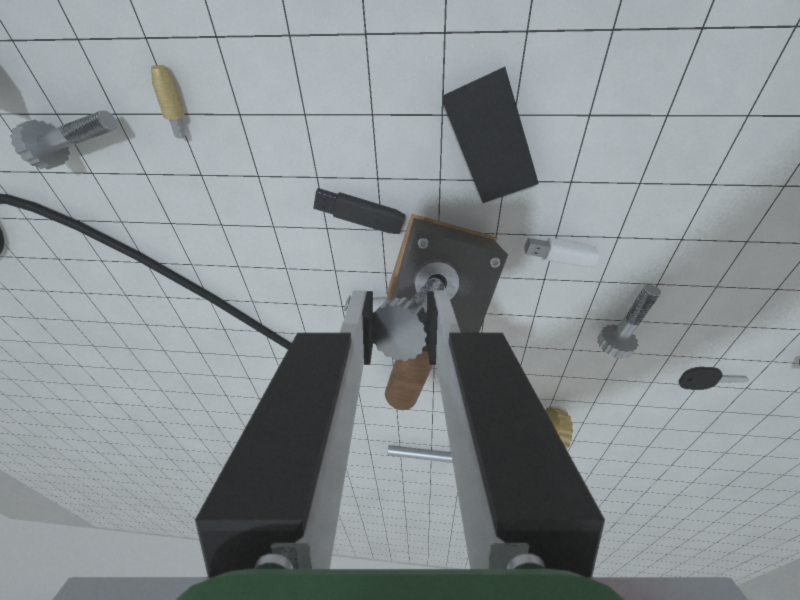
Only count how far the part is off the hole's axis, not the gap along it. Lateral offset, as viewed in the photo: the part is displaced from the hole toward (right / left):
Left

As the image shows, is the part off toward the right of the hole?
No

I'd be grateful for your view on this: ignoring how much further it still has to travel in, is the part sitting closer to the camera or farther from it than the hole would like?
closer

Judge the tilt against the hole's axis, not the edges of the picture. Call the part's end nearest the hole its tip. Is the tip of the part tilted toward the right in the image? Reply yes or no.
yes

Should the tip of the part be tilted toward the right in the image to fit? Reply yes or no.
no

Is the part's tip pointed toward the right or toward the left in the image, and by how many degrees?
Toward the right, 21°
